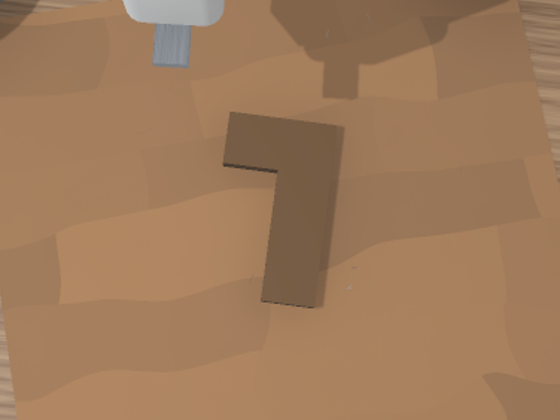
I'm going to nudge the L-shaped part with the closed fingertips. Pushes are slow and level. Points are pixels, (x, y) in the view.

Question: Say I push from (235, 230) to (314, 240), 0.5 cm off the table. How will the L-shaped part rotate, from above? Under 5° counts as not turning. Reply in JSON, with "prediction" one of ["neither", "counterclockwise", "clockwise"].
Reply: {"prediction": "counterclockwise"}
